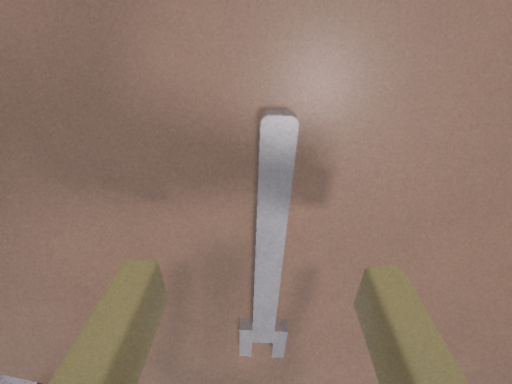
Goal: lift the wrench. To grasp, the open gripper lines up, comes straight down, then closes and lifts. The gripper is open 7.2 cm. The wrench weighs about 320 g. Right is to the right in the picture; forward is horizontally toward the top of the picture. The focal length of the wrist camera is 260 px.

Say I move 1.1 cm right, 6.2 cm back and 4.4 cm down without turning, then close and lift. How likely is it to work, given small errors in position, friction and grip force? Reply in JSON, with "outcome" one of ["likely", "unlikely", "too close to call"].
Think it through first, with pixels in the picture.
Open fingertips: [221, 289] and [333, 292]
Their height above the table: 1.6 cm
Way in: clear.
Between the pads: nothing. They close 0.6 cm short of it.
Answer: {"outcome": "unlikely"}

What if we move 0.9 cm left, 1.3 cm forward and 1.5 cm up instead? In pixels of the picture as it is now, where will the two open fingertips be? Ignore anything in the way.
[110, 292] and [352, 298]

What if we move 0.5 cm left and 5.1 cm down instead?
[185, 204] and [319, 206]
